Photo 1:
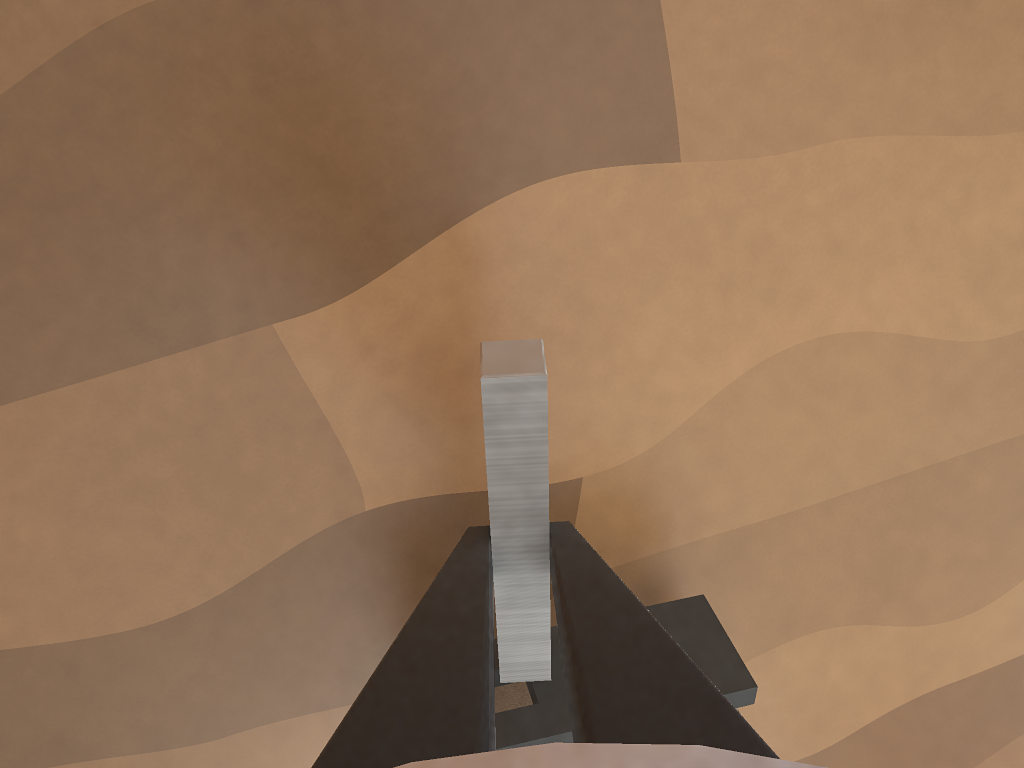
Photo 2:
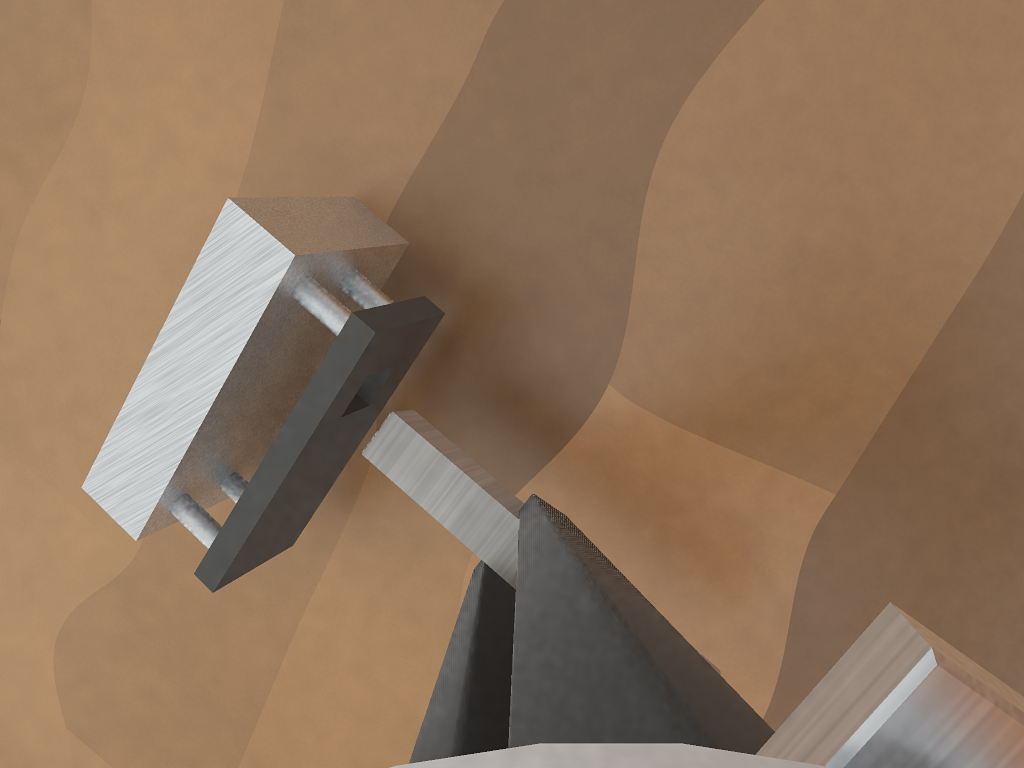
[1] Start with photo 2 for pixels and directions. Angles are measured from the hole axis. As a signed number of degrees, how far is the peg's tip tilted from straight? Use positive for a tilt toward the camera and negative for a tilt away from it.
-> -2°
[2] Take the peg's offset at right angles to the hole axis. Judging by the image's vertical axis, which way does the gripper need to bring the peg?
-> Up
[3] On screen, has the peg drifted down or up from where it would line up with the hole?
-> Down
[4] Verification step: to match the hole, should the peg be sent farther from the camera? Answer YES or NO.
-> NO
